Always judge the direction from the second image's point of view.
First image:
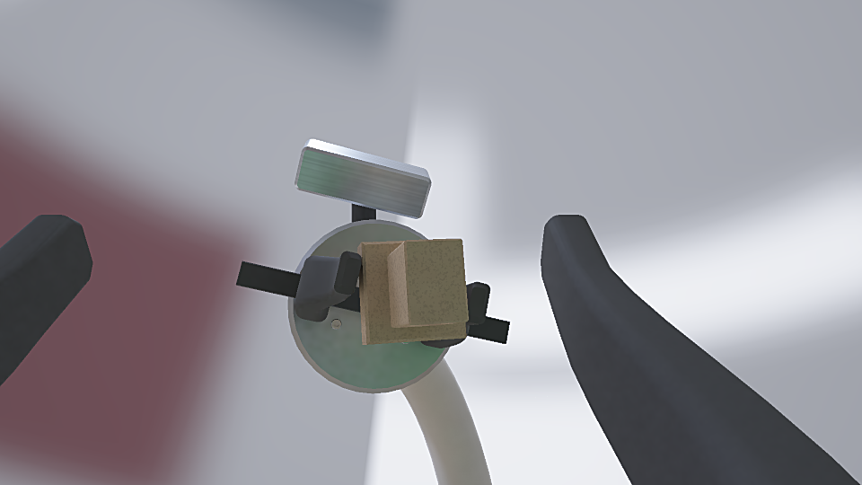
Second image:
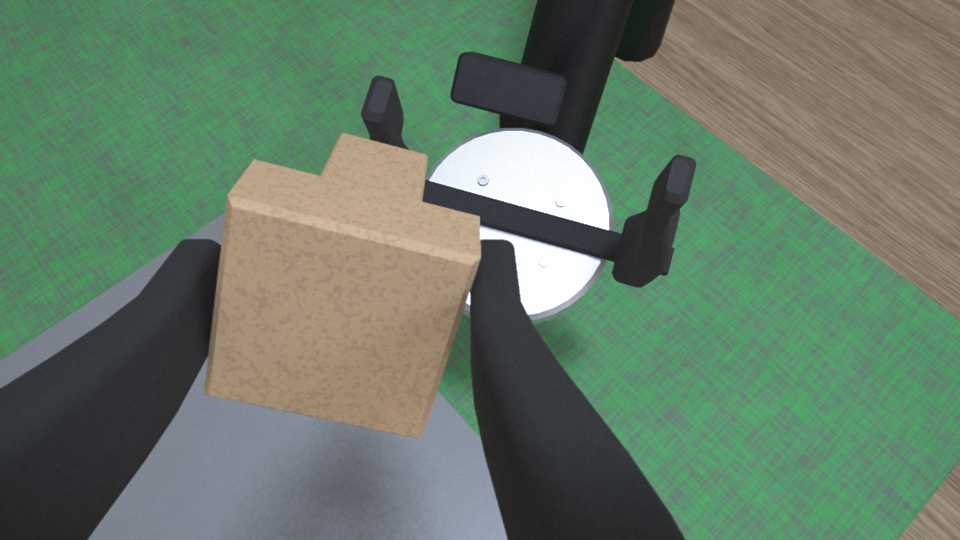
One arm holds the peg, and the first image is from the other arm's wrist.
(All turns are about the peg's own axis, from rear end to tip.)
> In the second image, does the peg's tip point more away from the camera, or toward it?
Away

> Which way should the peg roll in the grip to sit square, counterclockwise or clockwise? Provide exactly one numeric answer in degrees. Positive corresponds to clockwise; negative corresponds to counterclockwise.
-16

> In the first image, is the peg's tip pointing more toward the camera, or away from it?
Toward
